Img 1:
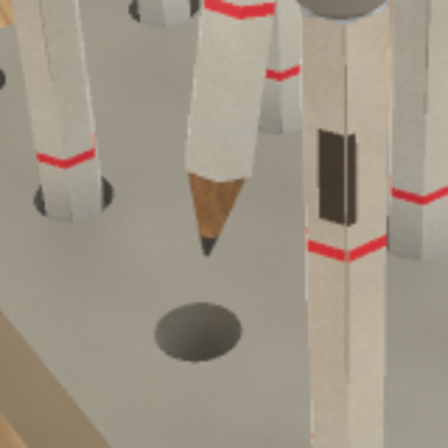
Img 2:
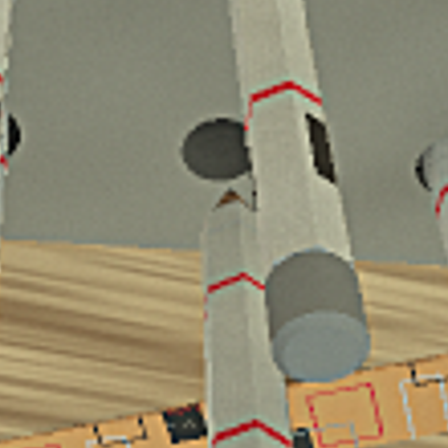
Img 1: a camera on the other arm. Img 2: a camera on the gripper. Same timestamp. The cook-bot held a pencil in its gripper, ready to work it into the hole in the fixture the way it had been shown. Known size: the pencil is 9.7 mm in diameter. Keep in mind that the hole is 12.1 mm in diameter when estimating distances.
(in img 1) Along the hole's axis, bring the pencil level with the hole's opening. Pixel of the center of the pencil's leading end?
x=212, y=327
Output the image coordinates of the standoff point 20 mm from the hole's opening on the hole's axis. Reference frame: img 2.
x=229, y=234
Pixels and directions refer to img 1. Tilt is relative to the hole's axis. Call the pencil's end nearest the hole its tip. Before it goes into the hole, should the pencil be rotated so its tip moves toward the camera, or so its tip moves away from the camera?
It should be rotated so its tip moves away from the camera.
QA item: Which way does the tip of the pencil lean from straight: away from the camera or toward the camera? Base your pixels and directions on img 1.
The tip leans 10° toward the camera.
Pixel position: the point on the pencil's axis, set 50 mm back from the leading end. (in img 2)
x=243, y=371
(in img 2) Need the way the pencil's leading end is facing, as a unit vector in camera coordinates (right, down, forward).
[0.01, -0.40, 0.92]
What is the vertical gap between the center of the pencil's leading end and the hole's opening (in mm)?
13.0 mm
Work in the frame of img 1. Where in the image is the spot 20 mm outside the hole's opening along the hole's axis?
x=187, y=216
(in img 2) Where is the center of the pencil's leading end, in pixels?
x=230, y=192
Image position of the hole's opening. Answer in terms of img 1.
x=197, y=331
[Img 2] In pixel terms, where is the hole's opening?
x=220, y=150
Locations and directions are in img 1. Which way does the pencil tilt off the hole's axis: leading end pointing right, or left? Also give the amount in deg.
Left, 11 degrees
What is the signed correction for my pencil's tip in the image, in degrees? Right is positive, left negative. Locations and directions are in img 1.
11°
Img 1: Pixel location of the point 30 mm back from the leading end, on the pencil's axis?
x=233, y=39
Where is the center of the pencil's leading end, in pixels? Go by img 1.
x=206, y=254
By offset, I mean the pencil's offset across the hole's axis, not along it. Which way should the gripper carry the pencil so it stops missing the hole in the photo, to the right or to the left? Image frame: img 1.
It should carry it to the left.
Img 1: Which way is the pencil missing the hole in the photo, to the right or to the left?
It's missing it to the right.
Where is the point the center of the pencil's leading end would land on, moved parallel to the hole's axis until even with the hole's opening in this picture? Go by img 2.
x=224, y=139
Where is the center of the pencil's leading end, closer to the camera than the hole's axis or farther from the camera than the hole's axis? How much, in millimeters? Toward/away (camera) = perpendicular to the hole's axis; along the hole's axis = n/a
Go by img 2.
Closer, 2.1 mm
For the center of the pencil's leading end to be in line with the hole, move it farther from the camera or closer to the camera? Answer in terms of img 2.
Farther
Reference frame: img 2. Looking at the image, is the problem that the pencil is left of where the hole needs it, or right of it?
It's right of it.
